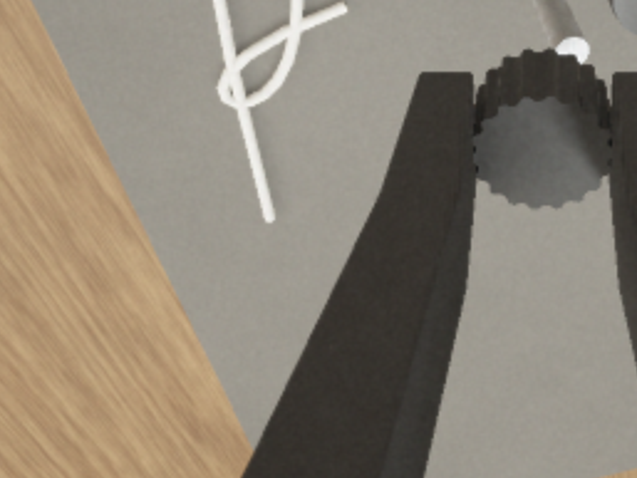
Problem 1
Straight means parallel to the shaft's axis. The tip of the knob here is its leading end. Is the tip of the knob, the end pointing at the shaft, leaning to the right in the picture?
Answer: Yes
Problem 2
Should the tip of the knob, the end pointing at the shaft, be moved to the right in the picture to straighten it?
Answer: No
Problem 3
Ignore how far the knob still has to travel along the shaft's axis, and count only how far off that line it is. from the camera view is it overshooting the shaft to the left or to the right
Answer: to the left
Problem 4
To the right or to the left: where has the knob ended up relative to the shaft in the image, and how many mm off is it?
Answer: To the left, 8 mm
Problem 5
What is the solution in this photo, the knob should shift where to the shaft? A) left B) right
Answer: B
